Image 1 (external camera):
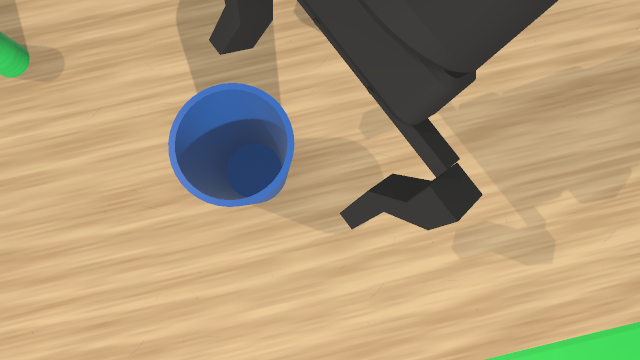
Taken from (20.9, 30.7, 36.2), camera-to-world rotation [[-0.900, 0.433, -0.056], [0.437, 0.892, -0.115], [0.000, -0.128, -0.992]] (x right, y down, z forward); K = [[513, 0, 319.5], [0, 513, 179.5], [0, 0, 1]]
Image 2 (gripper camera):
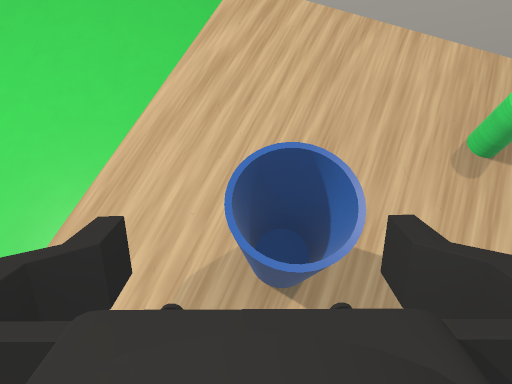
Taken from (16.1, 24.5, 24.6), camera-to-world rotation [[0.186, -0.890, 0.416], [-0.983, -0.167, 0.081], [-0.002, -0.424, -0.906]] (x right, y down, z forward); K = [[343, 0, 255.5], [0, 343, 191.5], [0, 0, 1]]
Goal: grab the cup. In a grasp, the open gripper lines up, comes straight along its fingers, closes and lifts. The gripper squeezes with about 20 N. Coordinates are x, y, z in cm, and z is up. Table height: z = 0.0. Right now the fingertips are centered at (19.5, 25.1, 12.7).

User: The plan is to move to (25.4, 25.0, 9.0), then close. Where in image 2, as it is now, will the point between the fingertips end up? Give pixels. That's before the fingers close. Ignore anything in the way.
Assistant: (279, 158)

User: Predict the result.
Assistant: It's held firmly, and lifts cleanly.

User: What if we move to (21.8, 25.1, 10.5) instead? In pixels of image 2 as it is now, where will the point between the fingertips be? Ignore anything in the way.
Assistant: (266, 209)

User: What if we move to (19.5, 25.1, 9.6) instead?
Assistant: (256, 265)

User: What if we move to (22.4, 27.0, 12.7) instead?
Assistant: (222, 167)

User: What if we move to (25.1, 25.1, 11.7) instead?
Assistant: (279, 133)
